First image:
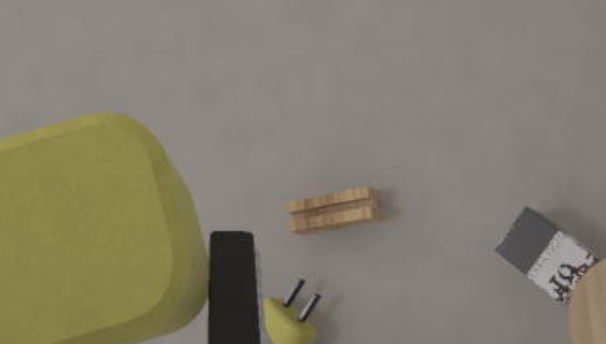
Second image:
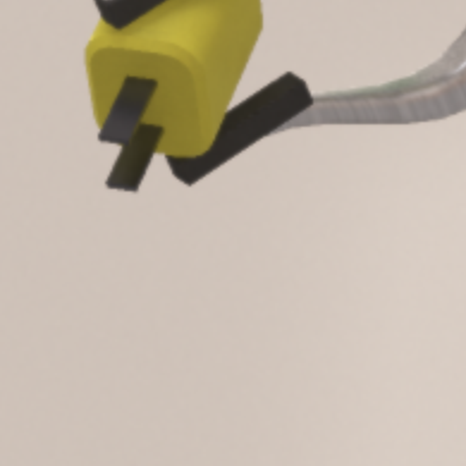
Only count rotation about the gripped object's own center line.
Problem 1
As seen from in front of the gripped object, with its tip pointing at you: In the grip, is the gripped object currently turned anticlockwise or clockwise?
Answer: Clockwise

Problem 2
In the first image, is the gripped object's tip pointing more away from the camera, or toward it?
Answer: Away

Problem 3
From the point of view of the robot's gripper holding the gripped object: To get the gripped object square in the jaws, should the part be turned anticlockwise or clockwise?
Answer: Clockwise
